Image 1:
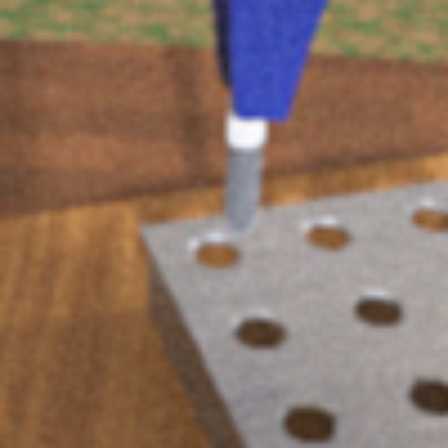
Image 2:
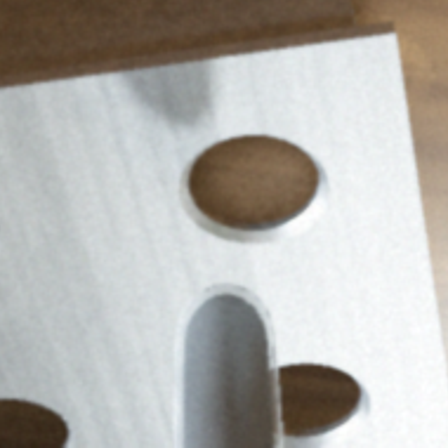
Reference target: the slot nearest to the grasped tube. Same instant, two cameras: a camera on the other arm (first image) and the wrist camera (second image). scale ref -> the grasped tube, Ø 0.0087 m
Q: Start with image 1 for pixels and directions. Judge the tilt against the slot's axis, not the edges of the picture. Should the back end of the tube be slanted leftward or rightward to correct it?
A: It should be slanted rightward.
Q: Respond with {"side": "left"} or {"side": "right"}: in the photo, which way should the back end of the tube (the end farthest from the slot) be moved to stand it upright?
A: {"side": "right"}
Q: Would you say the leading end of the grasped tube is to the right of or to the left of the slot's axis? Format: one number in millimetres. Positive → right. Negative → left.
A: 5.3
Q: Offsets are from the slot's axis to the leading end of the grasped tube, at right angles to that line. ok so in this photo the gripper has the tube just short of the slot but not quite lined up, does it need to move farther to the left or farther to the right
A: farther to the left
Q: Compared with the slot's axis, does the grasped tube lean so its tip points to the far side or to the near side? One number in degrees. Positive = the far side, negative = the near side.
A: -1
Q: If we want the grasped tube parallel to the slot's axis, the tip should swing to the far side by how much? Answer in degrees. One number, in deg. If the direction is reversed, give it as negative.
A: 1
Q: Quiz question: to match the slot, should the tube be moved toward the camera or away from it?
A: Away from it
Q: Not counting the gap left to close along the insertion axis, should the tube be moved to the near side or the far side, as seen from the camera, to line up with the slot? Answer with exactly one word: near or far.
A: far
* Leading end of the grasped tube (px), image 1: (239, 233)
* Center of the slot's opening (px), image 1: (216, 252)
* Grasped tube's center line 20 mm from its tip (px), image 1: (243, 166)
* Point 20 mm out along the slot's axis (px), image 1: (222, 188)
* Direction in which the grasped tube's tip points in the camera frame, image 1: [0.04, 0.82, 0.57]
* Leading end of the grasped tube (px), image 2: (225, 296)
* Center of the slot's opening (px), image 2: (254, 190)
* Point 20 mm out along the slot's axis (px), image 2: (258, 381)
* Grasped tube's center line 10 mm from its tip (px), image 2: (227, 395)
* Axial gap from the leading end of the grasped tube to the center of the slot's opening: 8.0 mm
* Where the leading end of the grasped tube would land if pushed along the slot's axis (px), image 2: (225, 227)
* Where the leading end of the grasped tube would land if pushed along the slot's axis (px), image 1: (236, 257)
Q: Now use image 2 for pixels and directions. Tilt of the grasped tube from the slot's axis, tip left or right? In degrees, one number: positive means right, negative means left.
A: -1
